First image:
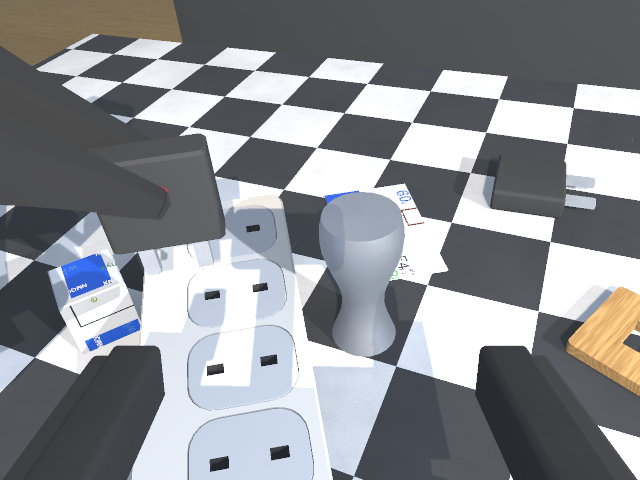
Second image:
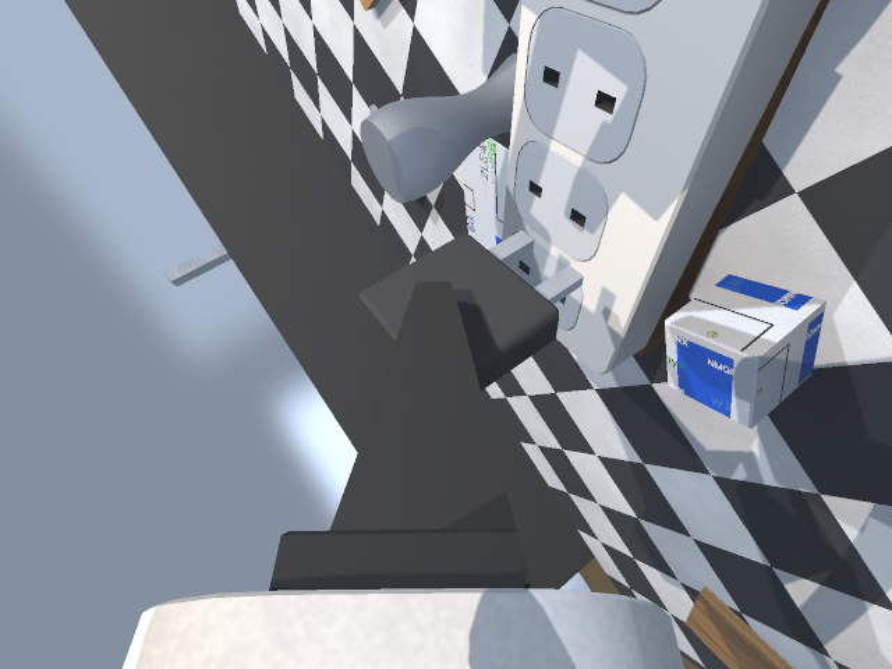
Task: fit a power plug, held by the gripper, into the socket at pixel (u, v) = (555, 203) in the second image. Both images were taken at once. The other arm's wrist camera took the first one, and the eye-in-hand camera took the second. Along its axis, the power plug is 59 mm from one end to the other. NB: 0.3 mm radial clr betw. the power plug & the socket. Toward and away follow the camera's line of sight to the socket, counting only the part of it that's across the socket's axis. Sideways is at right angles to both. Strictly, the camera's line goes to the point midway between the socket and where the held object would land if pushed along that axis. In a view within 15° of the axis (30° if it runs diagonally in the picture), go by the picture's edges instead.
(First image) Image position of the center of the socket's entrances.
(236, 291)
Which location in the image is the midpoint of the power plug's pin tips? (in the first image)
(181, 267)
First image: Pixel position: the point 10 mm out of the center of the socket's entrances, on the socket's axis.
(232, 277)
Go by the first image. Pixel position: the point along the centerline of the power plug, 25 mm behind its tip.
(166, 222)
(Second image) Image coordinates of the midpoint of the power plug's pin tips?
(551, 256)
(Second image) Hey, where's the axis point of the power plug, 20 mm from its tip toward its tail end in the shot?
(503, 286)
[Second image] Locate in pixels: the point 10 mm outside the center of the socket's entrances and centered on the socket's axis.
(535, 213)
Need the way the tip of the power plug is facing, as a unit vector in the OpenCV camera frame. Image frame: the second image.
[0.81, -0.52, 0.28]
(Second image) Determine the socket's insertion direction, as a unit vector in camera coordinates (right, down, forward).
[0.82, -0.46, 0.35]
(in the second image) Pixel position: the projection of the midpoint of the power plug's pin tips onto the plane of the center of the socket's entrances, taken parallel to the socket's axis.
(597, 231)
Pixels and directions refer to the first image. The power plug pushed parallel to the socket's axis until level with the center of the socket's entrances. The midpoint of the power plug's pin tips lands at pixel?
(191, 298)
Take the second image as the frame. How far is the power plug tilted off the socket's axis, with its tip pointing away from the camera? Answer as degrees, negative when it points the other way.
-3.8
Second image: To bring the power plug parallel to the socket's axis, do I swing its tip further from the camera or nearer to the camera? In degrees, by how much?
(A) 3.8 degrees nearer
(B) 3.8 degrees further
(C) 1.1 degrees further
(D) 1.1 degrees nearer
B
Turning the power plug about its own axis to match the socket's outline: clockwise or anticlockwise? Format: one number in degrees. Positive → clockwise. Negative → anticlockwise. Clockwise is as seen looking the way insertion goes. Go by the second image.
0.0
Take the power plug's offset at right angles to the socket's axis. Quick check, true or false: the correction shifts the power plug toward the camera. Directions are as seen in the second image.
False
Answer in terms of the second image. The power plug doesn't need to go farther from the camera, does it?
Yes, it does.
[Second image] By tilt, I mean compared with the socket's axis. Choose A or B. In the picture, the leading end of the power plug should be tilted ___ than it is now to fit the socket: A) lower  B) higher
A
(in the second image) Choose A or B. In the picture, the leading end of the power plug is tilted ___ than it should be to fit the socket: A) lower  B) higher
B
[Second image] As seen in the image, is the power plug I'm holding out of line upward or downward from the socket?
downward
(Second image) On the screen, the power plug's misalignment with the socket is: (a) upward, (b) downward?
(b) downward
